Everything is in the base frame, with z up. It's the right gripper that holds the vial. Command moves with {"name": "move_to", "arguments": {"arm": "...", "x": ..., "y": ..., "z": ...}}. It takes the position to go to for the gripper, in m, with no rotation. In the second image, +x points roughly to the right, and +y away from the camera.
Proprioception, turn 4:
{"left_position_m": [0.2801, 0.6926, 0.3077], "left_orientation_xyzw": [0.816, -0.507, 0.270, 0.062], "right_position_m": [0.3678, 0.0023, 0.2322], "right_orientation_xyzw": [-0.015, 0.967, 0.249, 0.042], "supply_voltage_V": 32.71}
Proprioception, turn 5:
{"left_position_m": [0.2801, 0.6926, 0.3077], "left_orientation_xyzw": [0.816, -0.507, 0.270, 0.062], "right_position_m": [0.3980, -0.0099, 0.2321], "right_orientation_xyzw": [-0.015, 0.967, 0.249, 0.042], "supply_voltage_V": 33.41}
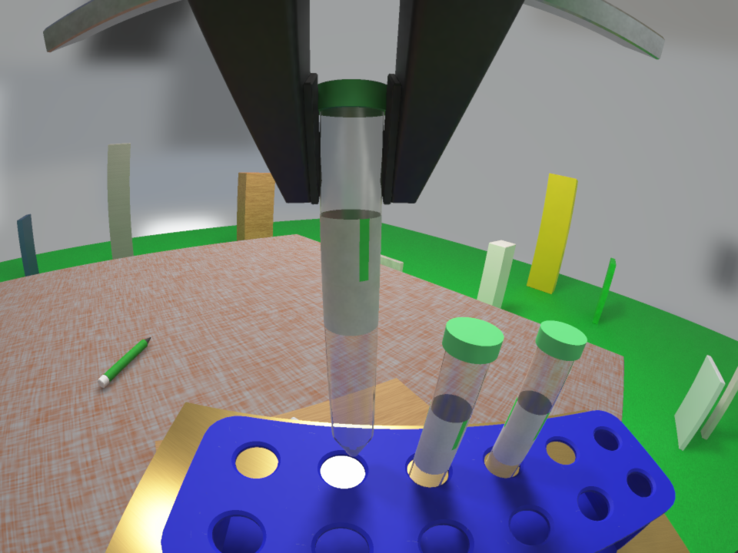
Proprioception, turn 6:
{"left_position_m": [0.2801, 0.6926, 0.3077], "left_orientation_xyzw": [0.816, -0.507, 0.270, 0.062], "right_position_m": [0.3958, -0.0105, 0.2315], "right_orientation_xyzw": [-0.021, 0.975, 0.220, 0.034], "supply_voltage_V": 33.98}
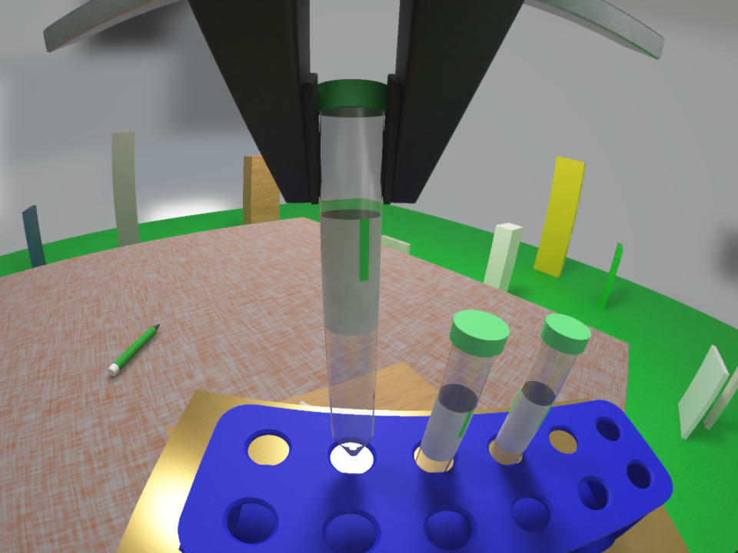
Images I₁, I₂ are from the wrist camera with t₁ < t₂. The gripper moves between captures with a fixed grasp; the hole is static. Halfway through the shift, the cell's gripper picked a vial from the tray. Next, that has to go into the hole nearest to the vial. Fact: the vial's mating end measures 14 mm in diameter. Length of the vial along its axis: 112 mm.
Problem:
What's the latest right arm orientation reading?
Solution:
[-0.021, 0.975, 0.220, 0.034]
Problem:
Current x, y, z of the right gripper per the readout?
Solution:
[0.3958, -0.0105, 0.2315]
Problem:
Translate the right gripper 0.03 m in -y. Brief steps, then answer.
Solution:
Now at [0.3958, -0.0105, 0.2315]
Move by [0.0000, -0.0300, 0.0000]
x: 0.3958 + 0.0000 = 0.3958
y: -0.0105 - 0.0300 = -0.0405
z: 0.2315 + 0.0000 = 0.2315
Answer: {"name": "move_to", "arguments": {"arm": "right", "x": 0.3958, "y": -0.0405, "z": 0.2315}}
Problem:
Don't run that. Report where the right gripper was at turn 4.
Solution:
[0.3678, 0.0023, 0.2322]
